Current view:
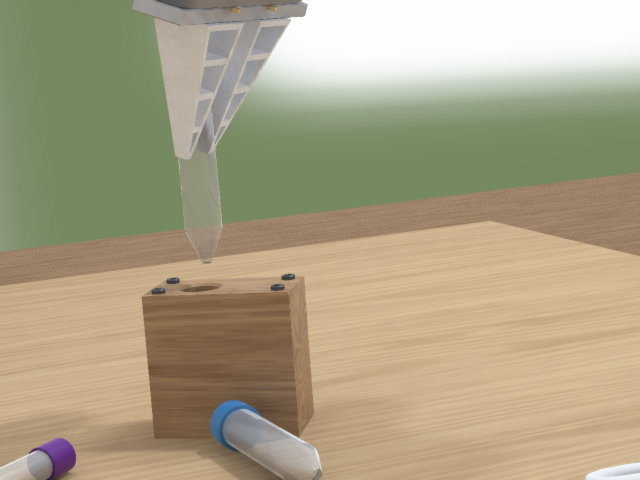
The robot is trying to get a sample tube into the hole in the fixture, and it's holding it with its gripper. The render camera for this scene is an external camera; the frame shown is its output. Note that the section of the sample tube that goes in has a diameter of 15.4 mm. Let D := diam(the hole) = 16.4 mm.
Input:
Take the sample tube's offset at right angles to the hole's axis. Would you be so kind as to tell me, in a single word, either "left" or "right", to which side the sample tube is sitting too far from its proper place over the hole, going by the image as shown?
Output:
right
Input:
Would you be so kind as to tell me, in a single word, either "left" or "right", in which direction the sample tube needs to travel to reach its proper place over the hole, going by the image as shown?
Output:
left
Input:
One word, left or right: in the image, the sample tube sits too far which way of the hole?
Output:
right
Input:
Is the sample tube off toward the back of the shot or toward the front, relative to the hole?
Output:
Toward the back
